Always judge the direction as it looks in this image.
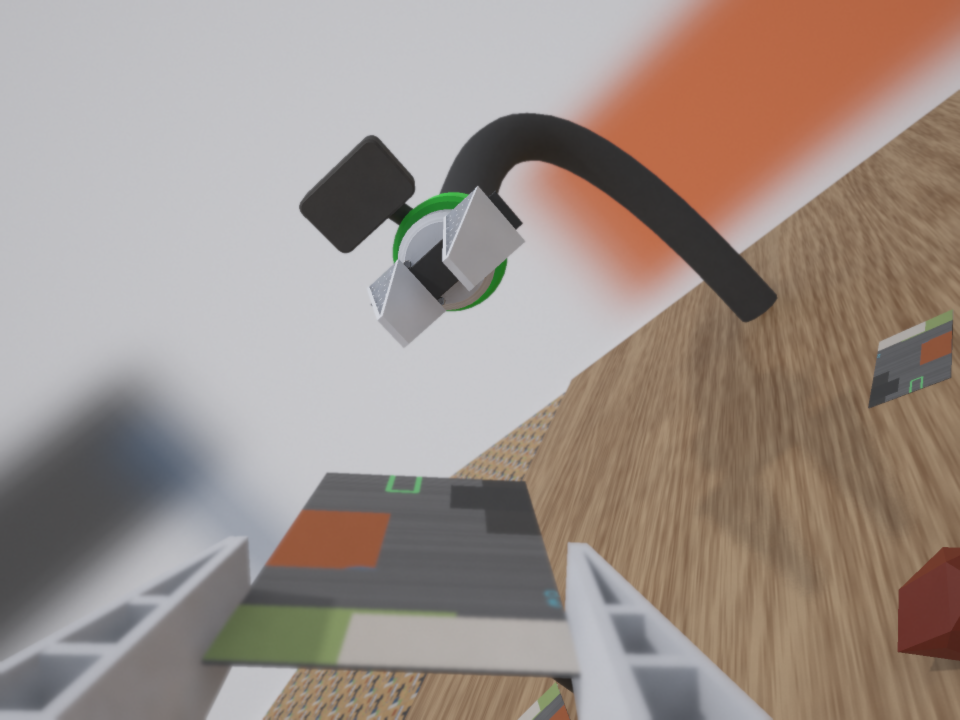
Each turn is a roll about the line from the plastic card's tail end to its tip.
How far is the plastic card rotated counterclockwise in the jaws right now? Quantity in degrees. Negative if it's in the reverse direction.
-2
